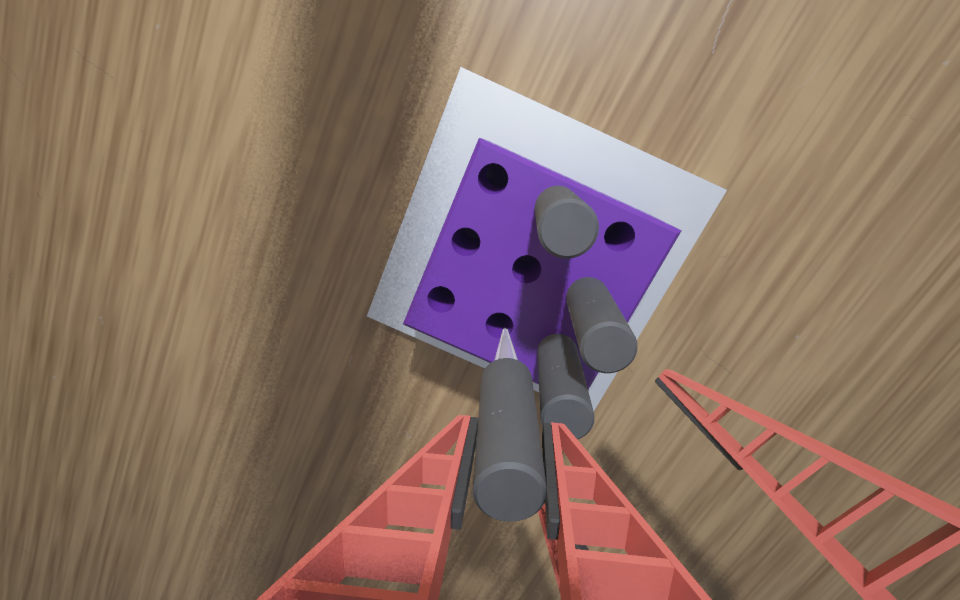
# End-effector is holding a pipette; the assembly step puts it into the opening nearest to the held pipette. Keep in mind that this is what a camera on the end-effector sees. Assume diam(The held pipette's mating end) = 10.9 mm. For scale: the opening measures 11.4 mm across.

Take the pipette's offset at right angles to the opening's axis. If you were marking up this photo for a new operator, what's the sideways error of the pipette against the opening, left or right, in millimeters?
Right, 3 mm
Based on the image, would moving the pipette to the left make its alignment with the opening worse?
No
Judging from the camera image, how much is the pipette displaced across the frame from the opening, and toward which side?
3 mm toward the right
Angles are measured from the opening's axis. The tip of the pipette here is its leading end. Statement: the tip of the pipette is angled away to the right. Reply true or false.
false
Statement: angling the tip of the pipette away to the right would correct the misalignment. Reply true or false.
true
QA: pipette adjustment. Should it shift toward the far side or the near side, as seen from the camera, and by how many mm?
Near side, 1 mm
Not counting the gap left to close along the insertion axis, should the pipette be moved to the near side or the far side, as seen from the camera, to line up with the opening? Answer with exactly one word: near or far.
near
